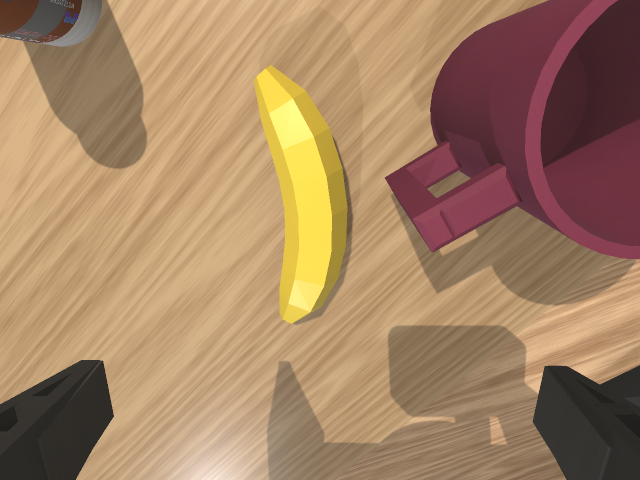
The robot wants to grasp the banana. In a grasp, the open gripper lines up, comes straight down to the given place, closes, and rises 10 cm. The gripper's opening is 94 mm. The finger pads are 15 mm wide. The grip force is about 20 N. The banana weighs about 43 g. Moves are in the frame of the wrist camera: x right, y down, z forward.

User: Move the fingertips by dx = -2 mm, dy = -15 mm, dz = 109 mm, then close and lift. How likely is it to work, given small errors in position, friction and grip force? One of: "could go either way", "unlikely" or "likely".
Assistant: could go either way
